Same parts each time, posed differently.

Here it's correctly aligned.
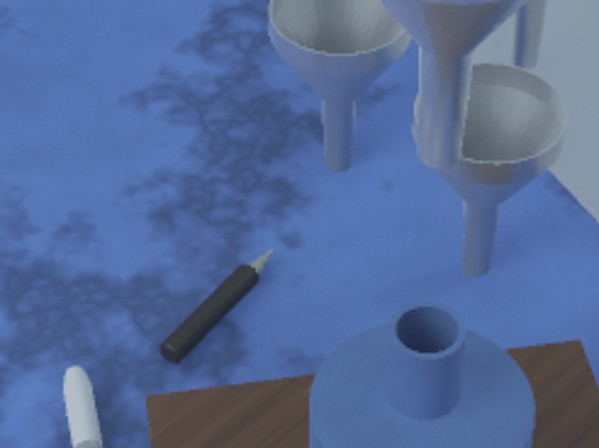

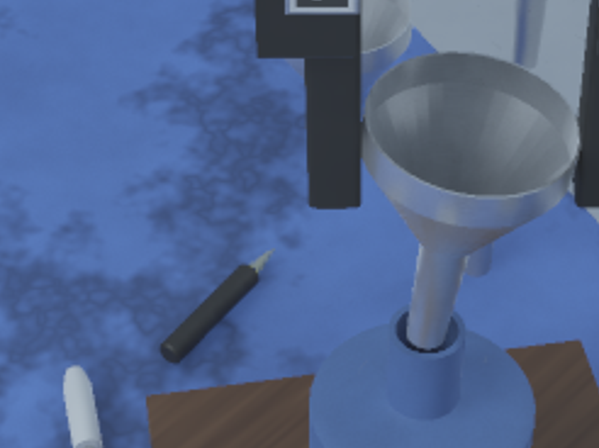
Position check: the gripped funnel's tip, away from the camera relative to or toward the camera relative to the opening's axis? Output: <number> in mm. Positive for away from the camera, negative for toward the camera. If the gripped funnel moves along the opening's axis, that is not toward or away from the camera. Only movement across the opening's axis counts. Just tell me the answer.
-3.2
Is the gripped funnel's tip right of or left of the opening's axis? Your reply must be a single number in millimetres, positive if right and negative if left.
-0.3
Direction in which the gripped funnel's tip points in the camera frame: [-0.08, 0.69, 0.72]

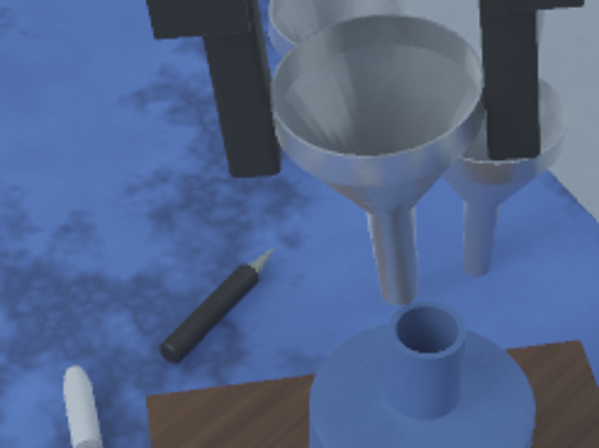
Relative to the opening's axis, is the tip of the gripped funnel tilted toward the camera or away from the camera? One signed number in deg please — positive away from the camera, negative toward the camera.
+2
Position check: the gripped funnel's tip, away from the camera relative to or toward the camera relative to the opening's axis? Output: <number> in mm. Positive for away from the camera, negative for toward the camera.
+12.2
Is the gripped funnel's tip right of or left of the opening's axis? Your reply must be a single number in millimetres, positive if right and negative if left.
-8.4
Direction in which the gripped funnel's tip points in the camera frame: [0.14, 0.68, 0.72]

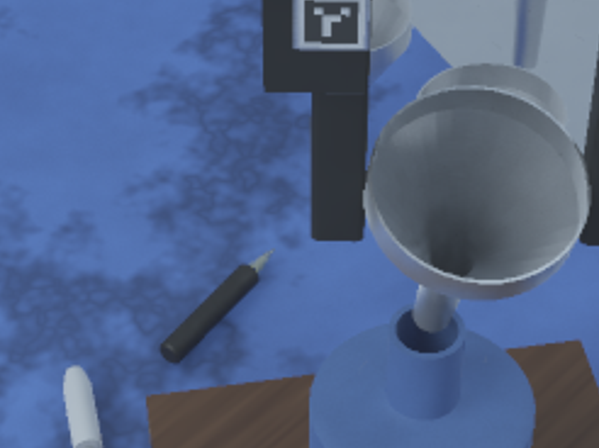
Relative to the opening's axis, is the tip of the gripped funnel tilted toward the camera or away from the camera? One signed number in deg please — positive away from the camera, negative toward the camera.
+18
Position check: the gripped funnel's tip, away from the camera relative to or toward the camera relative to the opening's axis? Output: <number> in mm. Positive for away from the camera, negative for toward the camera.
+4.2
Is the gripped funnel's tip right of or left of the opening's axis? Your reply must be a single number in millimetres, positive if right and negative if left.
+1.0
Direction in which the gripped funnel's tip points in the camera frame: [-0.06, 0.43, 0.90]

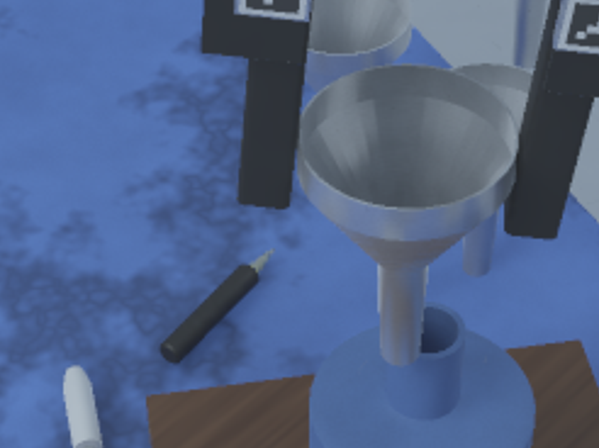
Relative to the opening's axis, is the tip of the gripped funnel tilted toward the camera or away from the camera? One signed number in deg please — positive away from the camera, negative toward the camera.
-1
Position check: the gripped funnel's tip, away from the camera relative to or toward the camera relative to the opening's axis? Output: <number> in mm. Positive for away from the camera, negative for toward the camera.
-11.7
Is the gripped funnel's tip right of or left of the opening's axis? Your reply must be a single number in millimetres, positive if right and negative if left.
-7.1
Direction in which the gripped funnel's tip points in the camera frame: [0.04, 0.71, 0.71]

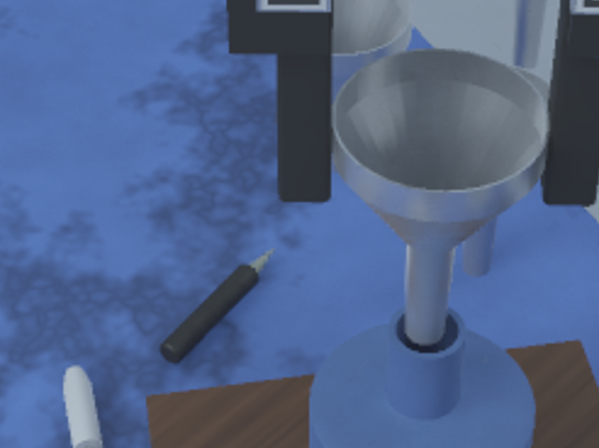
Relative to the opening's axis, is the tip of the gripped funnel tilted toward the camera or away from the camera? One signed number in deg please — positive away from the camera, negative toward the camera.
0
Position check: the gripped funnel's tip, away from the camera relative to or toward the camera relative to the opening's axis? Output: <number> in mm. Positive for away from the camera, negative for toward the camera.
-0.4
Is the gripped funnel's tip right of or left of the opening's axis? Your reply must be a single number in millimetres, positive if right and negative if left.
-0.6
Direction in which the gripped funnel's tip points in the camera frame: [0.02, 0.70, 0.72]

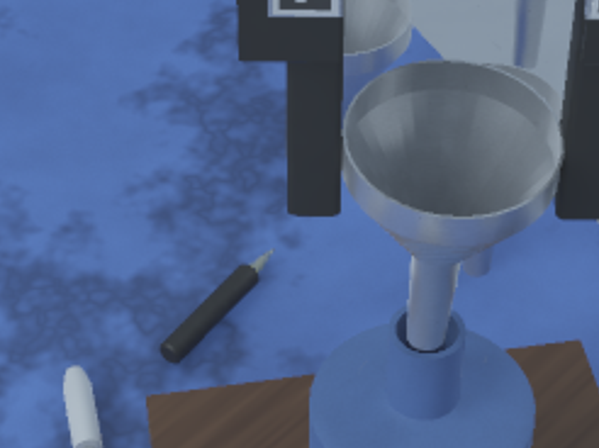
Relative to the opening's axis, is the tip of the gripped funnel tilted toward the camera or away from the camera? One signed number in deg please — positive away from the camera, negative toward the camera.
+4
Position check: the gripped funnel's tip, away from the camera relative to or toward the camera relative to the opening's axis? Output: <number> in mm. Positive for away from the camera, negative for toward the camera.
-4.4
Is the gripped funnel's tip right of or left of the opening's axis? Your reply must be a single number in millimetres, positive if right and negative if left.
-0.3
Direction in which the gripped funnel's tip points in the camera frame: [-0.01, 0.65, 0.76]

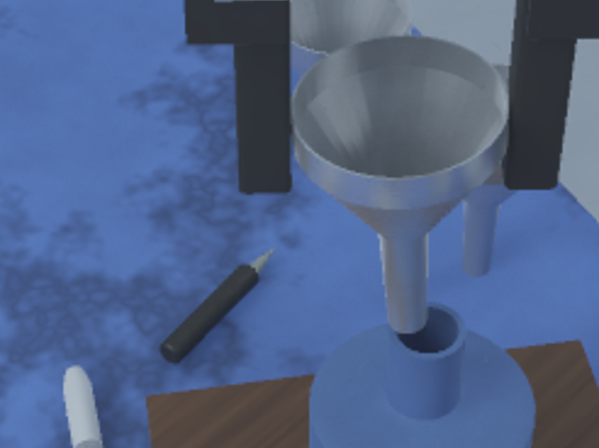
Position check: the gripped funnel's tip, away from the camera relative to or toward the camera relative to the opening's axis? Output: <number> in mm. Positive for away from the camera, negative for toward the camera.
-0.9
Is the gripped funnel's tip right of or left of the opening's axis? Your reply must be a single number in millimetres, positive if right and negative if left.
-5.7
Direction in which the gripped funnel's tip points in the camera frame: [0.09, 0.70, 0.71]
